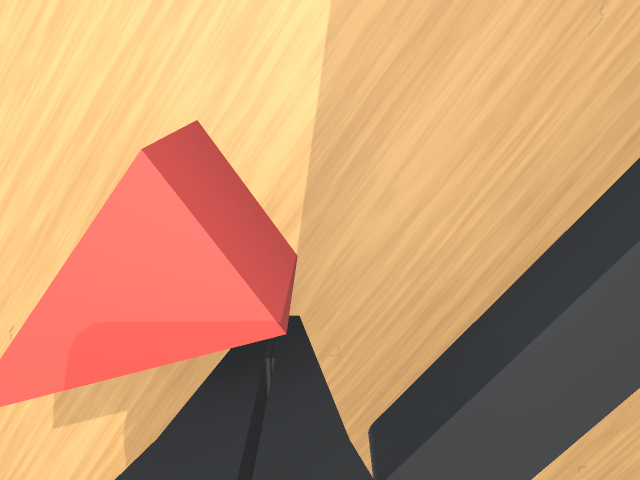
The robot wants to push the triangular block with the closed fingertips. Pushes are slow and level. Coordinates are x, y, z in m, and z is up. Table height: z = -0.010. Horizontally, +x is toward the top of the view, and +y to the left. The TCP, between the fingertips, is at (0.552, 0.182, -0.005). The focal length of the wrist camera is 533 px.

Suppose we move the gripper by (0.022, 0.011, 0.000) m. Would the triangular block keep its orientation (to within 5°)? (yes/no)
no
